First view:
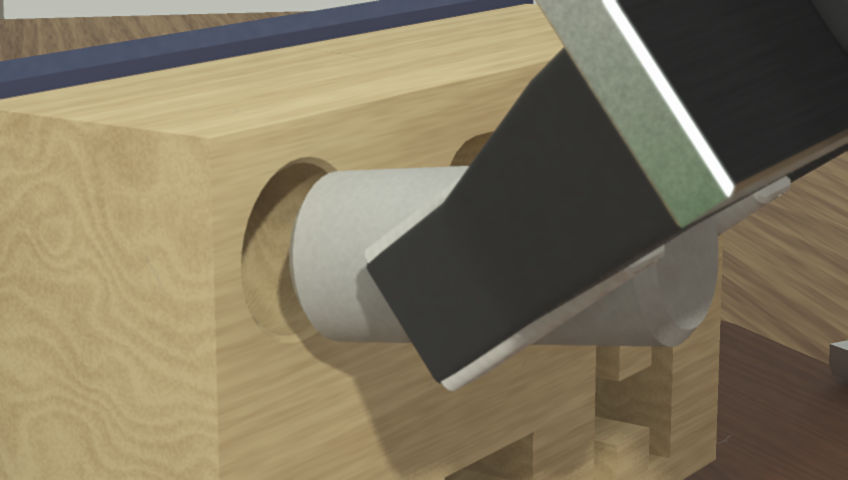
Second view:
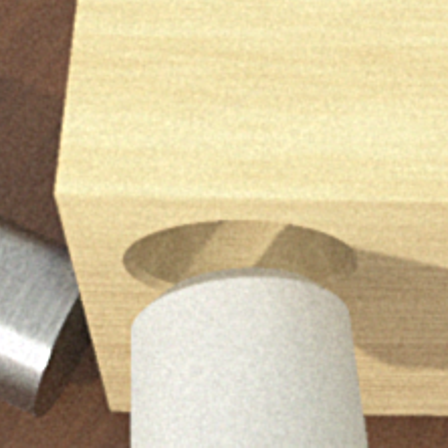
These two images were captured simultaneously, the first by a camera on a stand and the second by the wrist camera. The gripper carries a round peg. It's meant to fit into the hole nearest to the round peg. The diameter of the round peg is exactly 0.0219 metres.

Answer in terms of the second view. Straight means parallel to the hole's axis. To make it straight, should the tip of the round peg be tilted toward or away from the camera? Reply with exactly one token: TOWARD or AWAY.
TOWARD
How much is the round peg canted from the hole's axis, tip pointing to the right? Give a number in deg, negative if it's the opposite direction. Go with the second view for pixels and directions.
-4
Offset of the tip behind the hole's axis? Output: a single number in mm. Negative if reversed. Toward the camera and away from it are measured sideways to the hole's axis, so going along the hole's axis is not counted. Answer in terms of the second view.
0
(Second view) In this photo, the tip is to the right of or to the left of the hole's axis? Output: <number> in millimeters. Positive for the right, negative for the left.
0
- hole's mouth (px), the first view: [301, 250]
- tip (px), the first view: [329, 256]
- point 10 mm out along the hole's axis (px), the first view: [363, 260]
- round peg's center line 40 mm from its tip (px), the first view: [610, 253]
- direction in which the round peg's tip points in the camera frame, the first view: [-0.85, 0.01, 0.52]
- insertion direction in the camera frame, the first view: [-0.82, -0.13, 0.55]
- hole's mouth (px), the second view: [240, 264]
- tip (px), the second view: [239, 309]
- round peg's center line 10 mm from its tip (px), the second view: [246, 409]
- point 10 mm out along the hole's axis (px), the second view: [239, 364]
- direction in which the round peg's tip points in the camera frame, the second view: [-0.08, -0.73, 0.67]
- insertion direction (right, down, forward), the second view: [0.00, -0.82, 0.58]
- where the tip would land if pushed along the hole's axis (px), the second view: [240, 265]
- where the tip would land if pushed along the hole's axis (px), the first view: [301, 251]
